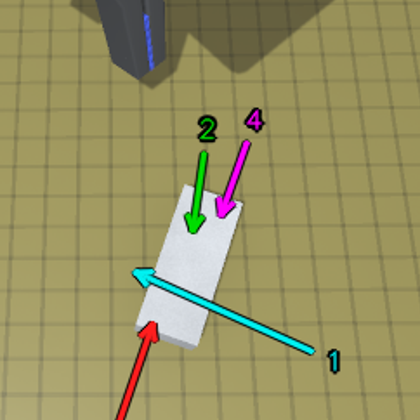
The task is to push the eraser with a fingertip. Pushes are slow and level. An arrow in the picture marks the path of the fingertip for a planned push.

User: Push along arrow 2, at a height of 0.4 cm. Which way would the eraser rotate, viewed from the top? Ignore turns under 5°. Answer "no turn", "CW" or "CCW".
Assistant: no turn

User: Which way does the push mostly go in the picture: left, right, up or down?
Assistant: down

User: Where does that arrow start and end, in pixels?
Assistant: From (203, 153) to (192, 230)
